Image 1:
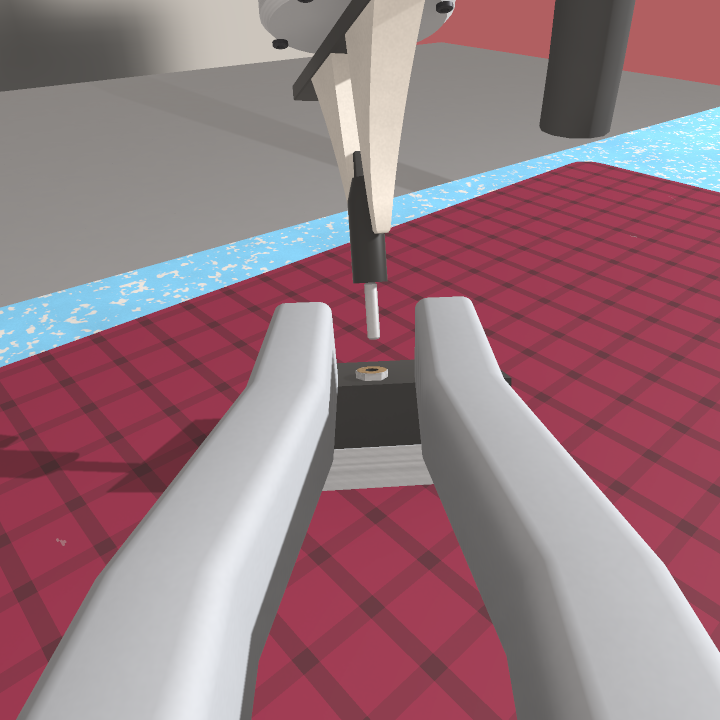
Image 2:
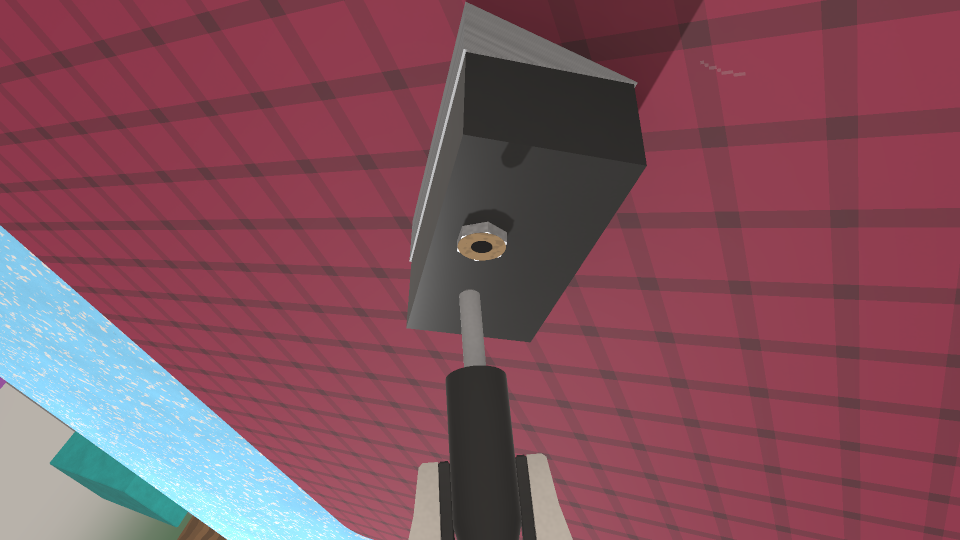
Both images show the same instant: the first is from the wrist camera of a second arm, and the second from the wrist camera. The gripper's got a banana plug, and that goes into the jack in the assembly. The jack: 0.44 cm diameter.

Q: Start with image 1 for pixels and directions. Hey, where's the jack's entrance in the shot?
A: (371, 369)
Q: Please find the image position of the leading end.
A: (374, 339)
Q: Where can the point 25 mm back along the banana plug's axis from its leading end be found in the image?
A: (368, 259)
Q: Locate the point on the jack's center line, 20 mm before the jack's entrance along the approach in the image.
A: (370, 309)
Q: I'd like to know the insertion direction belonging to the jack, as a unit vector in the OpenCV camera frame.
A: [0.03, 0.98, 0.21]
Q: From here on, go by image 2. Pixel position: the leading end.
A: (469, 292)
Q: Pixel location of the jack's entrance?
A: (481, 246)
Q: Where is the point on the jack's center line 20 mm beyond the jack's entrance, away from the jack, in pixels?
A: (480, 335)
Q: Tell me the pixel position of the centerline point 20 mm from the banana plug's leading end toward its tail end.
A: (476, 389)
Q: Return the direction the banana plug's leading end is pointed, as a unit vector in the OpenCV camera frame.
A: [-0.07, -0.84, 0.54]
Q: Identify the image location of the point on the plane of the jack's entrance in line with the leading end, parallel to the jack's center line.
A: (470, 247)
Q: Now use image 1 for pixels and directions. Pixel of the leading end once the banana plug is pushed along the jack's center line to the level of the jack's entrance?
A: (374, 371)
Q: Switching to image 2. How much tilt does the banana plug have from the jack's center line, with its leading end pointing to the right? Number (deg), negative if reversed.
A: -5
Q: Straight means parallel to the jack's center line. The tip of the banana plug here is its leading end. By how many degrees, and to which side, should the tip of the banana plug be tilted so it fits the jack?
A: 5° to the right
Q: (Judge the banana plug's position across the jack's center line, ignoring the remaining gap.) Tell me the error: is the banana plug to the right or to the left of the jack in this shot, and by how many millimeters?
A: To the left, 2.3 millimeters
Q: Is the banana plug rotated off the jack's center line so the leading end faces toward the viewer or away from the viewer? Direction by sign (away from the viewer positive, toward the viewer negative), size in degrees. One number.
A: +1
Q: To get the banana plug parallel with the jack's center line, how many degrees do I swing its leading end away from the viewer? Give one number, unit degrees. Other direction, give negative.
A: -1
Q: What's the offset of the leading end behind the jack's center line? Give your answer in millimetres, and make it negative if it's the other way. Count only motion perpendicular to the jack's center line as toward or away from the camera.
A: +0.3
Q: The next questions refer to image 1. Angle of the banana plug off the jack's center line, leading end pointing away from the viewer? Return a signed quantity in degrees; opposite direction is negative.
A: -5
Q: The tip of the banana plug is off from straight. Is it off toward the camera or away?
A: toward
